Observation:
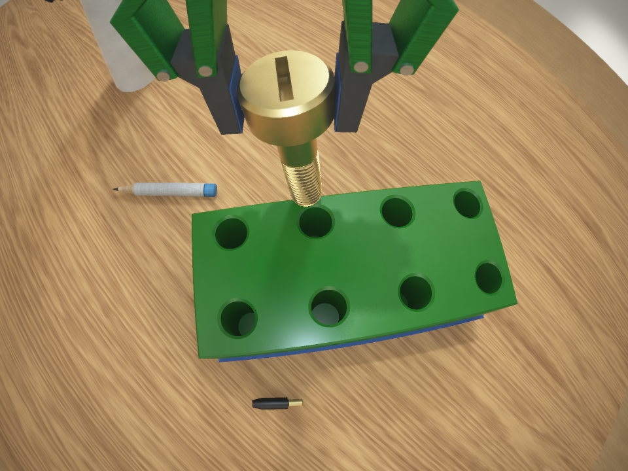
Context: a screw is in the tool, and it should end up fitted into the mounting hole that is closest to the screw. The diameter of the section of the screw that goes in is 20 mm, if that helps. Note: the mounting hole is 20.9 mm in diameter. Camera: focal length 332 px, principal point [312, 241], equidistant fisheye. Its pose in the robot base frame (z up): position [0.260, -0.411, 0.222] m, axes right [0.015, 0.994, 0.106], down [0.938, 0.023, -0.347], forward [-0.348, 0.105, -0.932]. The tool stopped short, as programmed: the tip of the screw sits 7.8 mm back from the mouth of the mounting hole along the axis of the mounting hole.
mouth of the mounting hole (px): [315, 221]
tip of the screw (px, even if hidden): [306, 193]
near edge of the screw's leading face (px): [306, 206]
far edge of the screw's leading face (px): [306, 180]
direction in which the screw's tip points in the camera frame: [0.08, 0.33, 0.94]
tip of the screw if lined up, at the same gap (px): [316, 216]
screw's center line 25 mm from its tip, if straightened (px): [306, 172]
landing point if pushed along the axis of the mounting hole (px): [306, 198]

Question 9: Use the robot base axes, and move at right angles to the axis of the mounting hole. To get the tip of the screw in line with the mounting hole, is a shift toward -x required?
no

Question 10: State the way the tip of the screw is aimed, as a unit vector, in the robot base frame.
[-0.01, 0.18, -0.98]

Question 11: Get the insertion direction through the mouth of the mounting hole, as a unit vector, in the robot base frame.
[-0.01, 0.09, -1.00]

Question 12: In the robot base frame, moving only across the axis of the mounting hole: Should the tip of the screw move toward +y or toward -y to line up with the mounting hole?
+y

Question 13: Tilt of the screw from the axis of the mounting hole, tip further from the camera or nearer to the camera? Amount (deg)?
further, 0.3 deg

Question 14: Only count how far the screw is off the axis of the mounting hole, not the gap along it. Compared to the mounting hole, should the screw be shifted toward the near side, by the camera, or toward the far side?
Toward the near side, 15.4 mm.

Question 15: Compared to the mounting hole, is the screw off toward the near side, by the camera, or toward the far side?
Toward the far side, 15.4 mm.

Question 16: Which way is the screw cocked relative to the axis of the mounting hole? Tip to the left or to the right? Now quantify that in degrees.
right, 4.9 deg

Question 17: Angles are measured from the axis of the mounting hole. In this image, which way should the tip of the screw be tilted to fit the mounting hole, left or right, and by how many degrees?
Left, 4.9 degrees
